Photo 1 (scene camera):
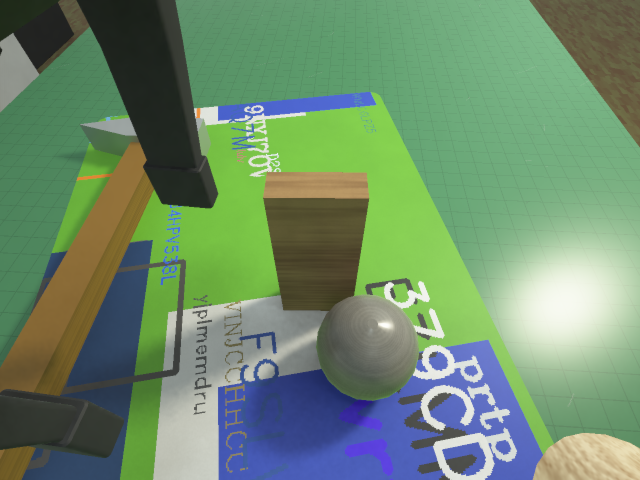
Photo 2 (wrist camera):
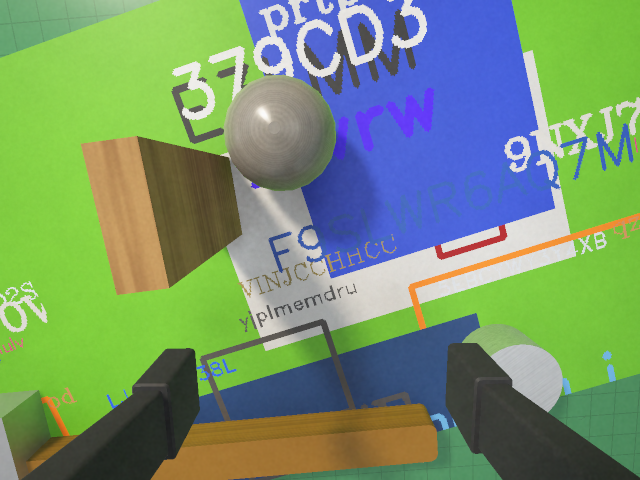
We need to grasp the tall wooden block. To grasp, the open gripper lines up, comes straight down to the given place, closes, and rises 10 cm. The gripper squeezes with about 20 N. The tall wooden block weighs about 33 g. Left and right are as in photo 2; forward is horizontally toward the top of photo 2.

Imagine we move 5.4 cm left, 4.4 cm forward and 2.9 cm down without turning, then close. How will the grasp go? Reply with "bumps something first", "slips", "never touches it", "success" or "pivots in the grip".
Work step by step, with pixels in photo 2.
Open fingertips: (64, 220) and (272, 216)
Their height above the table: 6.0 cm
Way in: clear.
The fingers overlap it by 3.4 cm from their tips.
Width at the pads: 1.6 cm
Once gripped, the pads press on it head-on.
Weight: about 33 g
Center of mass: (190, 205), 0.4 cm horizontally from the middle of where it's gripped
The pads can hold that.
Answer: success
